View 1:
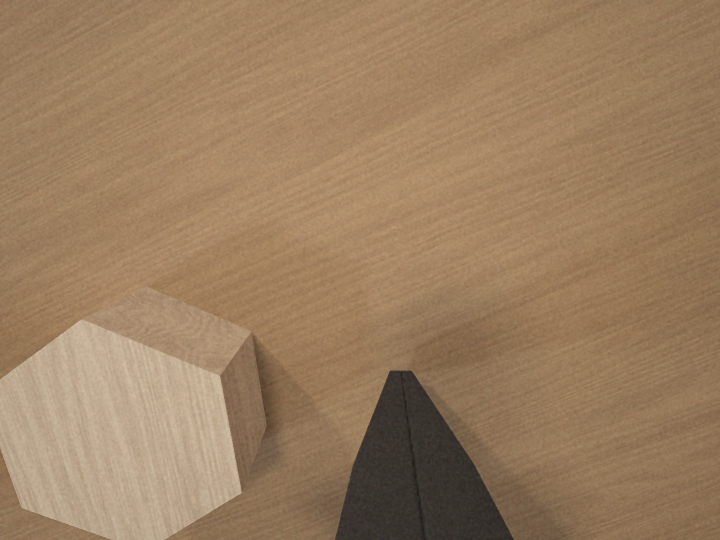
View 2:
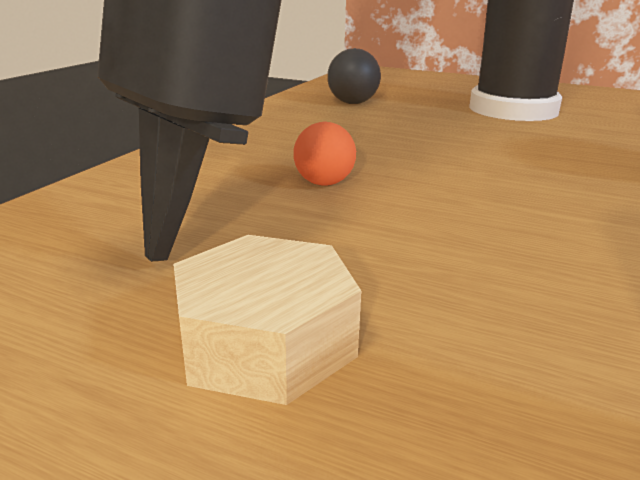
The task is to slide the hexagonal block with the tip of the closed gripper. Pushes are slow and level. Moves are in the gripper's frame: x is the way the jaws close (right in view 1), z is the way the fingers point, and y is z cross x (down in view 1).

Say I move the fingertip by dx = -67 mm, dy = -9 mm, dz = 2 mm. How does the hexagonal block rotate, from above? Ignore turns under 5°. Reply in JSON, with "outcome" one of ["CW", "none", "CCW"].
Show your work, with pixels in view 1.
The push goes from (399, 378) to (202, 352).
In view 1, it goes mostly left.
The center of mass is at (145, 412). Projected to the push's height, it's at (161, 395).
The push's line passes above the center of mass.
Pushing left, above the center of mass, turns it counterclockwise.
Answer: {"outcome": "CCW"}

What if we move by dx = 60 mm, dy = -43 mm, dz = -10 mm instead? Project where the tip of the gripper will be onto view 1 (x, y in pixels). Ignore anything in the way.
(635, 286)

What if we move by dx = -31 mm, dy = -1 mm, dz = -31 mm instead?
(298, 456)
